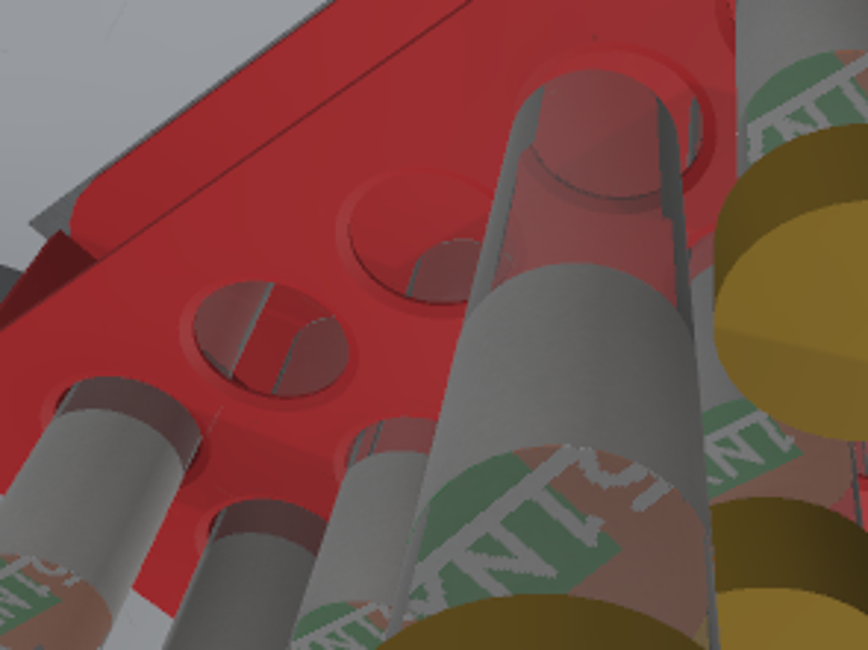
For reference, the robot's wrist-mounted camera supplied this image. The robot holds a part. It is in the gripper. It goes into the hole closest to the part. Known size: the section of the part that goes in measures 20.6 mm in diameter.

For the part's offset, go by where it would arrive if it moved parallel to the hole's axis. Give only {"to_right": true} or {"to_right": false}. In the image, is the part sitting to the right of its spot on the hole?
{"to_right": false}
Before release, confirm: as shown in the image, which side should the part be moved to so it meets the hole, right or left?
Right
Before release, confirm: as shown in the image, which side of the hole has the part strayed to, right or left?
Left
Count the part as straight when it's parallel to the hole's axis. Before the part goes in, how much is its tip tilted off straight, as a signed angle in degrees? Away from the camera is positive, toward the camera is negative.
+12°
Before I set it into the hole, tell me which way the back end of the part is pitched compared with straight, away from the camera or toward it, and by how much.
Toward the camera by 12°
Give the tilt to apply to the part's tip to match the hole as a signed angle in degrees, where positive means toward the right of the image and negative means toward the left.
+2°
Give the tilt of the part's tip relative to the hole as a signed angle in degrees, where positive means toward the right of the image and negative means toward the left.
-2°
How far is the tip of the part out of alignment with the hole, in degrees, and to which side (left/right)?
2 degrees, left
